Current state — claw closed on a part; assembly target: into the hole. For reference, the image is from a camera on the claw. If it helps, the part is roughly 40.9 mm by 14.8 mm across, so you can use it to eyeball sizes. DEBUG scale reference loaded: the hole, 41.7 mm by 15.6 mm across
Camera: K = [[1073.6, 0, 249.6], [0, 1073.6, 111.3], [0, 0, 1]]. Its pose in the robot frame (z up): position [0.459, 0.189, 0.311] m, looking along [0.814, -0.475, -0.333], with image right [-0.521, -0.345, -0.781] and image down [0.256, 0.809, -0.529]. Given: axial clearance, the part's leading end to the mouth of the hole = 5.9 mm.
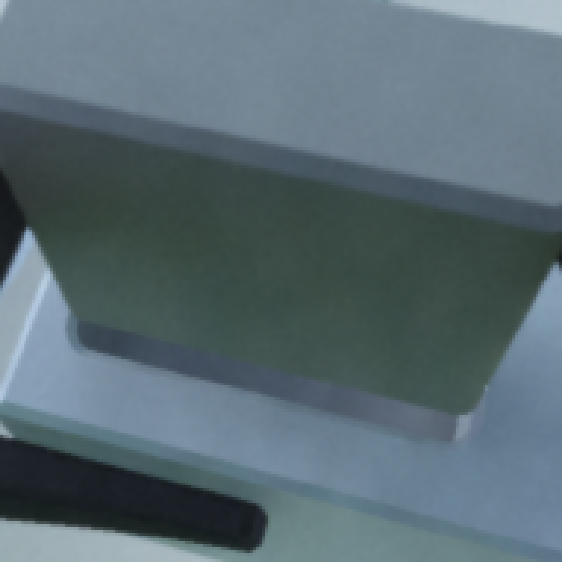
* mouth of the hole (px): [281, 320]
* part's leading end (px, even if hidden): [281, 299]
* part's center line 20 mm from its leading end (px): [280, 212]
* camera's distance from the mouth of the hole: 11.4 cm
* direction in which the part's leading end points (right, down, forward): [0.03, 0.52, 0.86]
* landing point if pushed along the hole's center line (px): [281, 320]
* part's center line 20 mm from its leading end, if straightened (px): [280, 212]

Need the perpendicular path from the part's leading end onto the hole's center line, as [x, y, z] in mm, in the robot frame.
[0.0, 0.0, 0.0]

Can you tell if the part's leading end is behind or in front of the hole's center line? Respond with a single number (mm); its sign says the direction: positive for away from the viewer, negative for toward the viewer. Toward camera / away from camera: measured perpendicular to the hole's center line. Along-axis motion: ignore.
0.0

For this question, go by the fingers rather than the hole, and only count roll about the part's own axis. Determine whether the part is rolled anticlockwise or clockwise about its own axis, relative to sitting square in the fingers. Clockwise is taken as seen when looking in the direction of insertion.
clockwise

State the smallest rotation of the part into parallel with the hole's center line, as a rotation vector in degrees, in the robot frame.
[0, 0, 0]

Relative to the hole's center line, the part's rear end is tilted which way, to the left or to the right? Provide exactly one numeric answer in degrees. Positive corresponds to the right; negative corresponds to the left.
0
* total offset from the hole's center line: 0.0 mm
